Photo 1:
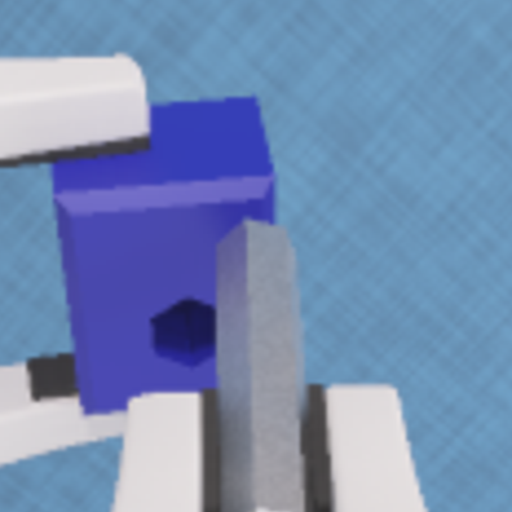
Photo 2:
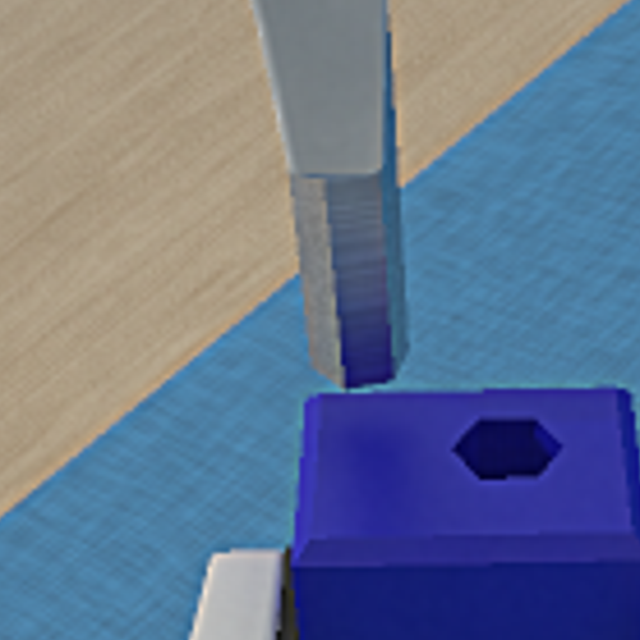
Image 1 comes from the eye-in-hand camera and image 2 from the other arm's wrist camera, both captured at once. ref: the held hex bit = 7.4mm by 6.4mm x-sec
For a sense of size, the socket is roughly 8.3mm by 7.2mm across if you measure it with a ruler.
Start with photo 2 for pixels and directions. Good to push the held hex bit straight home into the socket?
No. Tilt the held hex bit's back end 5° farther from the camera, pivoting on its leading end. Roll it 13° clockwise, as seen from its back end. Shift the held hex bit 10.5 mm right and 6.5 mm closer to the camera. Then guide it straight in.
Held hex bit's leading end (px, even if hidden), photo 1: [256, 250]
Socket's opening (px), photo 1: [190, 333]
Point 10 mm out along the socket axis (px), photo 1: [199, 398]
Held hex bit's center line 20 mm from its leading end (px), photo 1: [262, 388]
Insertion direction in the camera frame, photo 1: [-0.13, -0.67, 0.73]
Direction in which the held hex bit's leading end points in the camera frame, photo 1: [-0.04, -0.68, 0.73]
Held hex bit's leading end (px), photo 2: [360, 362]
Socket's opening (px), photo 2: [507, 448]
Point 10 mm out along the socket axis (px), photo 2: [506, 333]
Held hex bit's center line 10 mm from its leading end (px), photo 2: [351, 253]
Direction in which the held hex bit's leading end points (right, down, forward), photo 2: [0.01, 0.64, 0.77]
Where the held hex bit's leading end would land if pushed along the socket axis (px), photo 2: [363, 399]
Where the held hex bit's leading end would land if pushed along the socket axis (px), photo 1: [252, 230]

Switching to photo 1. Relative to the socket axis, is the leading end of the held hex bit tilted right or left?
Right
